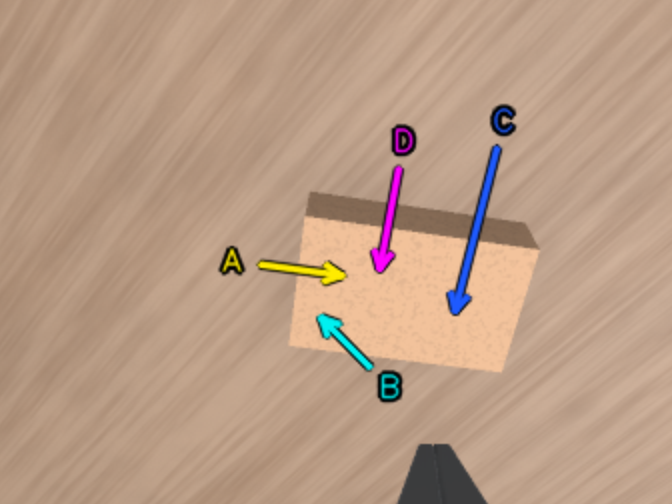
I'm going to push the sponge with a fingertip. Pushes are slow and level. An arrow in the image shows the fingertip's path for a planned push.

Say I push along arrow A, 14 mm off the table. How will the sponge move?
It slides along with almost no turn.
